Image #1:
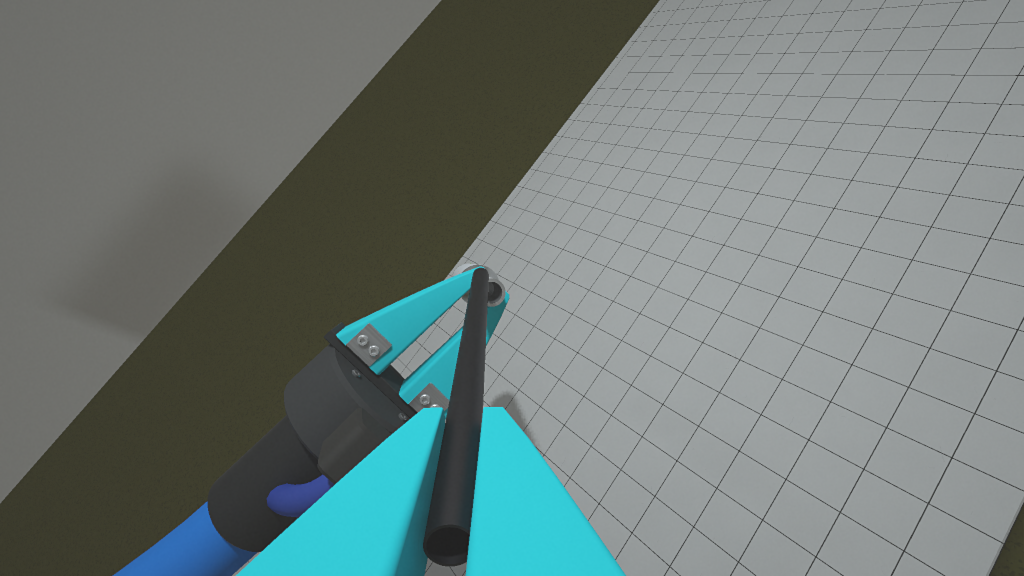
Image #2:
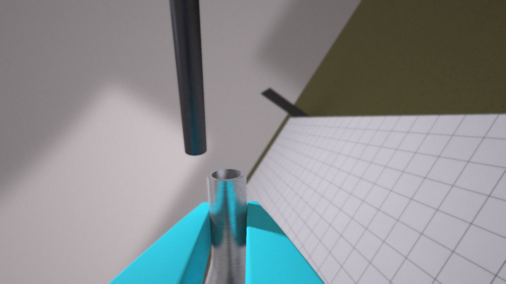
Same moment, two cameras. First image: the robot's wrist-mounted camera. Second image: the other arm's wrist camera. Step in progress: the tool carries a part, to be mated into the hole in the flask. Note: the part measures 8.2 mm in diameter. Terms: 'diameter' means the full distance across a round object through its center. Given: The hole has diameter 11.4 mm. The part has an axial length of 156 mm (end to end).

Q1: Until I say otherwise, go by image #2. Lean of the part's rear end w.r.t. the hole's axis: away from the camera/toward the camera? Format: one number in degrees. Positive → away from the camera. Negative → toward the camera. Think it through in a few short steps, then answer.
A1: If it were straight, the part would be seen about 77° from end-on
It's seen about 62° from end-on
Its rear end leans 77 - 62 = 15° toward the camera, so its tip points away from the camera
Answer: -15

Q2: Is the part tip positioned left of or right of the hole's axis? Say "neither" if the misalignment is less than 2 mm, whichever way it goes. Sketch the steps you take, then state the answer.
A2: Tip at [195, 150], hole at [226, 173]
Gap along the axis ≈ 9.3 mm
Pushed straight in, it lands at [197, 173]
Its miss has a component of 28.8 px left
Scale that way ≈ 2.63 px/mm
Offset = 28.8 / 2.63 = 11.0 mm
Answer: Left

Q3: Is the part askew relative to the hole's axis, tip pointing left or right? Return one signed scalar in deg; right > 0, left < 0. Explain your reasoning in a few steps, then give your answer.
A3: Tip at [195, 150]
30 mm back along its center line: [189, 68]
If it were straight, that would be at [189, 68]
The difference has a component of 1.7 px right
At about 3.08 px/mm, that's 1.7 / 3.08 = 0.6 mm
Its rear end leans asin(0.6 / 30) = 1° that way, so its tip points left
Answer: -1

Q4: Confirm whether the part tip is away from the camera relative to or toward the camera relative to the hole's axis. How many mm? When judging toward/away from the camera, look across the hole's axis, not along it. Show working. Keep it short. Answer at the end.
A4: Tip at [195, 150], hole at [226, 173]
Gap along the axis ≈ 9.3 mm
Pushed straight in, it lands at [197, 173]
Its miss has a component of 3.1 px away from the camera
Scale that way ≈ 0.85 px/mm
Offset = 3.1 / 0.85 = 3.6 mm
Answer: Away, 3.6 mm
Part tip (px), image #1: [480, 275]
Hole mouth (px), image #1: [491, 292]
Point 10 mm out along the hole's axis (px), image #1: [494, 294]
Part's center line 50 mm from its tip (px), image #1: [476, 309]
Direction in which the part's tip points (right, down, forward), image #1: [-0.04, -0.29, 0.96]
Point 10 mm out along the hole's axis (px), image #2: [225, 148]
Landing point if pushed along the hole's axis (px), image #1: [478, 274]

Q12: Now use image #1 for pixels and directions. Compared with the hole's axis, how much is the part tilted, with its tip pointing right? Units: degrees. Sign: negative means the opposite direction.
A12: 8

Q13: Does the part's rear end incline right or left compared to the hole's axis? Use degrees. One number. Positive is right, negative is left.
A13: -8
